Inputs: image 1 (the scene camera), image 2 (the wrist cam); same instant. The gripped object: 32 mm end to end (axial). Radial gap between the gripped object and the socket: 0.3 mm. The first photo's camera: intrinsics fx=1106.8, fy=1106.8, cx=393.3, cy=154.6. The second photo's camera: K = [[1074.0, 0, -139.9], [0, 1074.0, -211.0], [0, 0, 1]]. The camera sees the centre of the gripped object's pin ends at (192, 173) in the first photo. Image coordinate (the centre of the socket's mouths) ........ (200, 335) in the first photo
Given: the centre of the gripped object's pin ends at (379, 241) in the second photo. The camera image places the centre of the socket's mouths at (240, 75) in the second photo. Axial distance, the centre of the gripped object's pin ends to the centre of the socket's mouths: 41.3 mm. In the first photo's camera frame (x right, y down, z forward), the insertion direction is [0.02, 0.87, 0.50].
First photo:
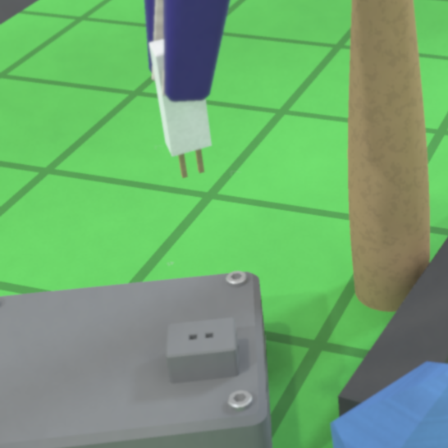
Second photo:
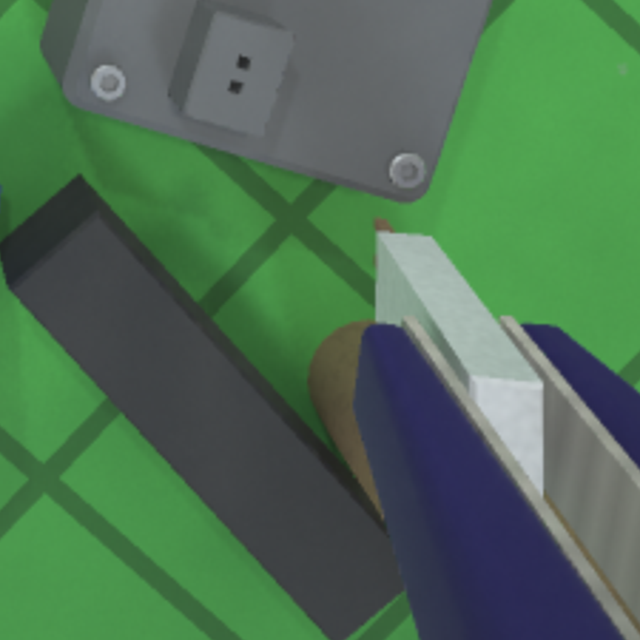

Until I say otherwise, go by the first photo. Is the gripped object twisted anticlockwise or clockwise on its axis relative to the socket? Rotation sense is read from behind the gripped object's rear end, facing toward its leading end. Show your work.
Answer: Across its leading end, its midline runs from (182, 176) to (203, 170)
Matched to the socket, that would run from (181, 174) to (204, 172)
So it's rolled about 17° anticlockwise
=> Anticlockwise
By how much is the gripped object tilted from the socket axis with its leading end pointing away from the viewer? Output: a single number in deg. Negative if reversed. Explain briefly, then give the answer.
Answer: If it were straight, the gripped object would be seen about 60° from end-on
It's seen about 48° from end-on
Its rear end leans 60 - 48 = 12° toward the viewer, so its leading end points away from the viewer
=> 12
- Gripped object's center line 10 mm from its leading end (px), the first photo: (187, 136)
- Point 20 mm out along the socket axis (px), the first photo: (190, 261)
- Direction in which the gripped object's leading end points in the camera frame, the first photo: [-0.01, 0.74, 0.67]
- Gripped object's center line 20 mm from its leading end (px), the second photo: (447, 347)
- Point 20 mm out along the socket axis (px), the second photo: (301, 131)
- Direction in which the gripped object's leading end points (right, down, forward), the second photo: [0.21, 0.00, 0.98]
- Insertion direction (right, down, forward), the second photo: [0.00, -0.06, 1.00]
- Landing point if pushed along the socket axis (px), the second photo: (231, 95)
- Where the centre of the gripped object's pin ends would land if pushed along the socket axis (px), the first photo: (214, 335)
